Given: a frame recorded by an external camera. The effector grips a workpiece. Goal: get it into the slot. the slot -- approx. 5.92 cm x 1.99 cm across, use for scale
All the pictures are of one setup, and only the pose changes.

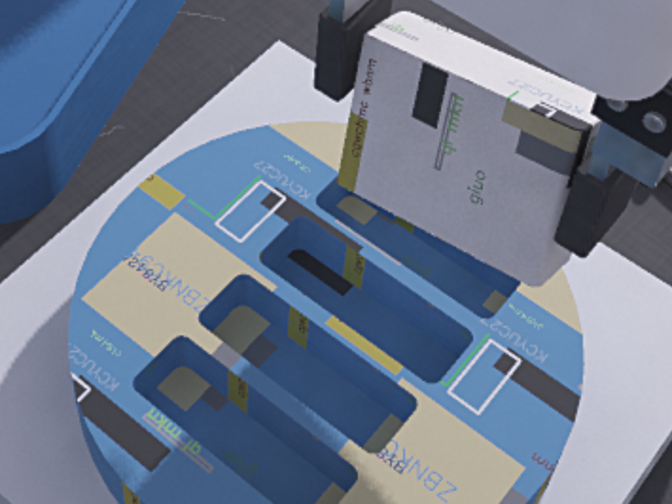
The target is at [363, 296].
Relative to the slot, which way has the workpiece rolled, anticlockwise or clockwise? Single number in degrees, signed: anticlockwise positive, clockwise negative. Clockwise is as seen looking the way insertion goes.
0
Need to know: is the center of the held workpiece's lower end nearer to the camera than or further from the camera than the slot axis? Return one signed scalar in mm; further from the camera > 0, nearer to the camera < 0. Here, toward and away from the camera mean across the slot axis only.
6.1
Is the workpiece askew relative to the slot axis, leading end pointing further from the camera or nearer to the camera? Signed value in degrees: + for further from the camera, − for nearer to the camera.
-20
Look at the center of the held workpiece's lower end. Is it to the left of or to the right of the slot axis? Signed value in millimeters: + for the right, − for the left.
17.9
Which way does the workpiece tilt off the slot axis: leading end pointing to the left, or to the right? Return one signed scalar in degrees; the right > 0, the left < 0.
-1
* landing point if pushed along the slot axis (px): [433, 291]

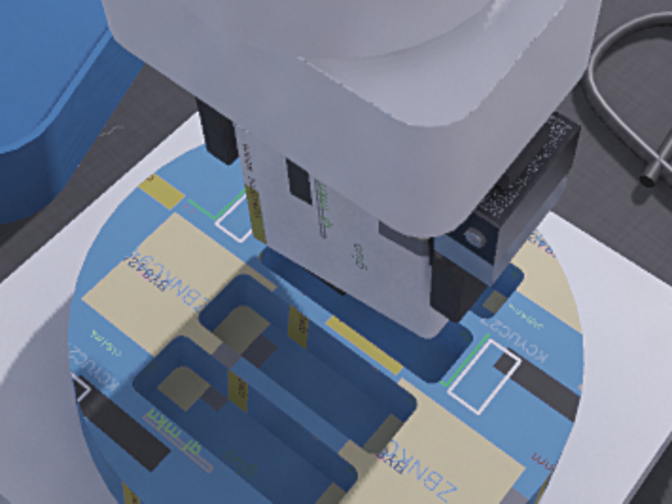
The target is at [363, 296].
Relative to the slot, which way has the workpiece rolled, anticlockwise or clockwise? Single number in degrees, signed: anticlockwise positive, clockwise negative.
0
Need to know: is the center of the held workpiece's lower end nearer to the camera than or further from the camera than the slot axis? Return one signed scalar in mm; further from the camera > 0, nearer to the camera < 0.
1.3
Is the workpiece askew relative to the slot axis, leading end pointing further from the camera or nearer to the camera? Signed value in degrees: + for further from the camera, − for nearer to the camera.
-4
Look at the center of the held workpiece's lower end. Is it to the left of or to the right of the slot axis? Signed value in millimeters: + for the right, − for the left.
-2.8
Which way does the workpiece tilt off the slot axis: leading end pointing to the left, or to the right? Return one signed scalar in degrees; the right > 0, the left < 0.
8
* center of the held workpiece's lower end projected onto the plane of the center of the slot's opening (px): [353, 290]

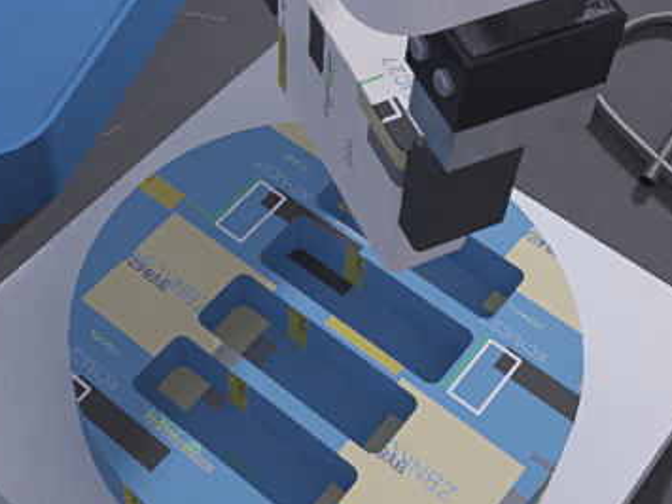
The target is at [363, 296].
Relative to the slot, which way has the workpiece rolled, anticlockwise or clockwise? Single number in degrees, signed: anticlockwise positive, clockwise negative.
-27
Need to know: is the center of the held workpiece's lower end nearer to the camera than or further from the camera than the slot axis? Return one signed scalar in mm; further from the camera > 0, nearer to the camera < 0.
-7.3
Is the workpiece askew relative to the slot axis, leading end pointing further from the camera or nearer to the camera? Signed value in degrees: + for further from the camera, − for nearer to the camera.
2
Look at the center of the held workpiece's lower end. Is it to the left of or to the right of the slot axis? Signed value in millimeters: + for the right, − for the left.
-4.1
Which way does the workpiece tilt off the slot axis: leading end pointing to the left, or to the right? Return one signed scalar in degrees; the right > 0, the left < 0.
2
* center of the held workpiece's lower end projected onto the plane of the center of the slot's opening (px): [344, 317]

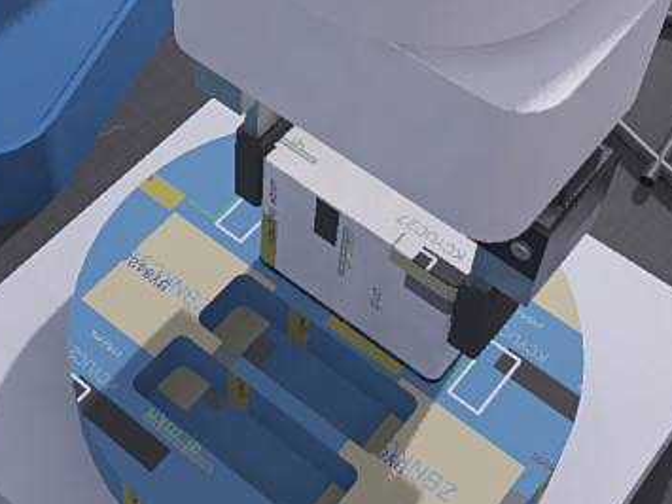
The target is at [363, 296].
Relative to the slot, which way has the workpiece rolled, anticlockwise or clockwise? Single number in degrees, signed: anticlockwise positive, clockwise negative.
0
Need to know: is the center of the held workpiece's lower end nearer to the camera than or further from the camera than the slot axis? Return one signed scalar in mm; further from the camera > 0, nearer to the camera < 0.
0.0
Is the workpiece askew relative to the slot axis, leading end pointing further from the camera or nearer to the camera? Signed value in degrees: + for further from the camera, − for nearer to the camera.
0
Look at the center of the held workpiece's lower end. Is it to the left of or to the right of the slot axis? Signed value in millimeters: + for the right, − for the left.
0.0
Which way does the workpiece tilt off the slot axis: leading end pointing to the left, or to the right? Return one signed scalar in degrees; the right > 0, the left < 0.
0
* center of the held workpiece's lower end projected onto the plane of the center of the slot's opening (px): [363, 296]

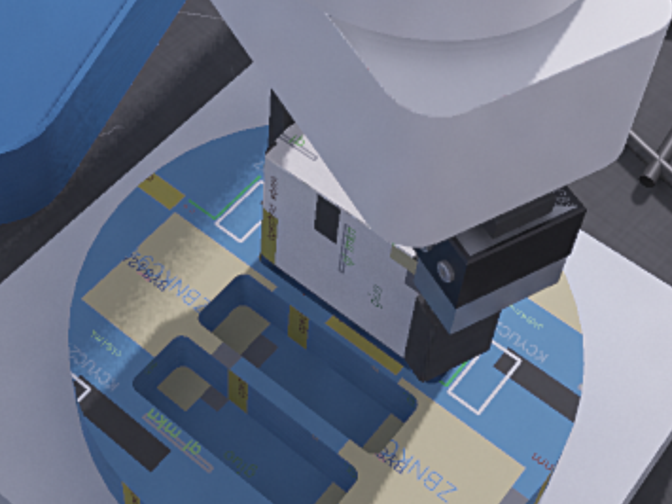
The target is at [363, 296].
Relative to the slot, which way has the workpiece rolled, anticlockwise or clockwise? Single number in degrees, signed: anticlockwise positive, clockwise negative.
0
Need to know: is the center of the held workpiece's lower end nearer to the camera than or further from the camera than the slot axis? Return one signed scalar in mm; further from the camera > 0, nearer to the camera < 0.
0.1
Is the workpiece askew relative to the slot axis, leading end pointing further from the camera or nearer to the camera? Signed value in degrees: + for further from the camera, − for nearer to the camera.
0
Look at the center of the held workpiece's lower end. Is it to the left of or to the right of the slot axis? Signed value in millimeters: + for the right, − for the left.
-0.1
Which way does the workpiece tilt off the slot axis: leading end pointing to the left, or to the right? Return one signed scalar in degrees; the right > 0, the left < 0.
0
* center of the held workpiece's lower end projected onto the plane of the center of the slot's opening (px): [363, 295]

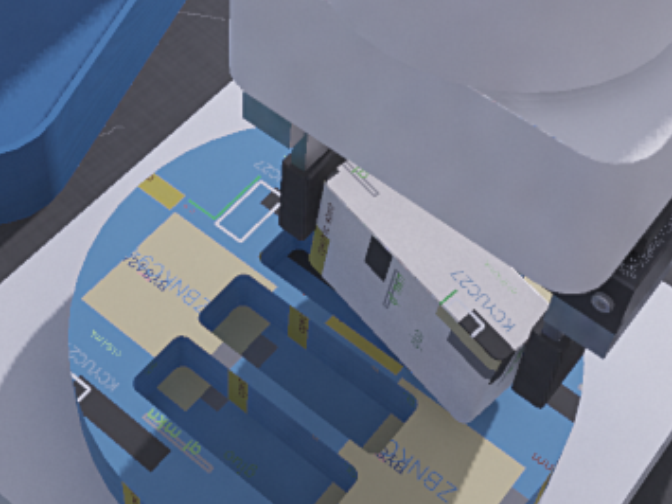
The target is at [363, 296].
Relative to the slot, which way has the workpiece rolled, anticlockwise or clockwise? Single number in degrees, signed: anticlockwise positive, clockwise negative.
-9
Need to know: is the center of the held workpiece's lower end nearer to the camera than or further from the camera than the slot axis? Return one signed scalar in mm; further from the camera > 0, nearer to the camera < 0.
-7.6
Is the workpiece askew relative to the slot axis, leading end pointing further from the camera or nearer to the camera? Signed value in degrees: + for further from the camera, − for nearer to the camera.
8
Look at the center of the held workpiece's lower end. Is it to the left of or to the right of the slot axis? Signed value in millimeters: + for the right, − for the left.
12.4
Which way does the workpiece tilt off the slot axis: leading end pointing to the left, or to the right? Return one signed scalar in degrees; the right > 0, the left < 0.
-4
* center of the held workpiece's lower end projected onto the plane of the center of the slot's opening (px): [405, 330]

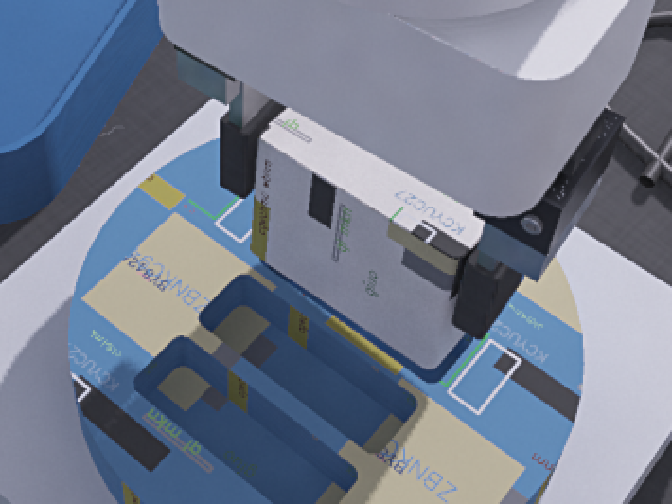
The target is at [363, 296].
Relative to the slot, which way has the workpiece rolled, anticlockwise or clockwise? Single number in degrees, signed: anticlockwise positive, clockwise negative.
1
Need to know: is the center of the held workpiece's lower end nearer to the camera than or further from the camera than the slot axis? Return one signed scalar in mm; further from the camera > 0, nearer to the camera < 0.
-3.4
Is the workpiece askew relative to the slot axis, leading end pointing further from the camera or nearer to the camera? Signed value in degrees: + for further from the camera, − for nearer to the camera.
-6
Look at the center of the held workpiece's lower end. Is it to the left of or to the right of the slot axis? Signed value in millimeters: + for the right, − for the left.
-2.1
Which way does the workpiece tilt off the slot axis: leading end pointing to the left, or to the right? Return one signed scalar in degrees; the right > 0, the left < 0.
-1
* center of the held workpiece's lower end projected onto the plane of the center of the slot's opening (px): [354, 305]

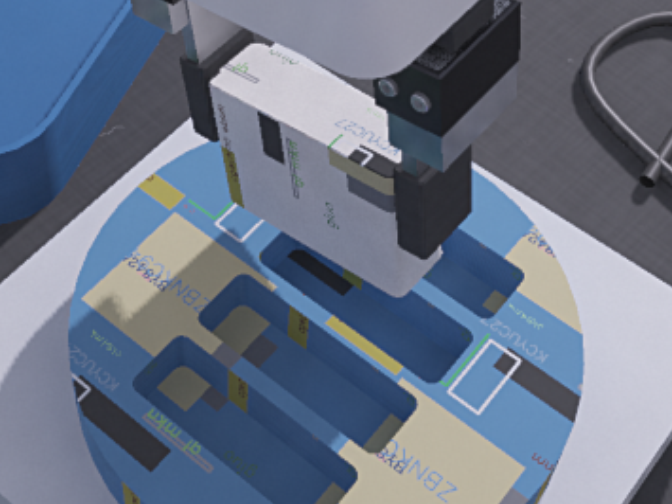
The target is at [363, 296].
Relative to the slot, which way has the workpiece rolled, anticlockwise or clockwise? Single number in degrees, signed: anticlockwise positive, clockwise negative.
-1
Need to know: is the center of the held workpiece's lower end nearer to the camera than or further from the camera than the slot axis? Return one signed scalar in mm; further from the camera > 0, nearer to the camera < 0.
10.4
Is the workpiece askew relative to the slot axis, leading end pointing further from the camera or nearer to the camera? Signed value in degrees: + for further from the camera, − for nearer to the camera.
-6
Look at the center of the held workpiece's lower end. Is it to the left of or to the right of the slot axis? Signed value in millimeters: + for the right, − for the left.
-10.6
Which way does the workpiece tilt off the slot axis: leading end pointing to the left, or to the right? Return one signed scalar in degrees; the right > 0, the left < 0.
9
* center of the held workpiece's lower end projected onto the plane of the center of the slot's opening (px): [328, 257]
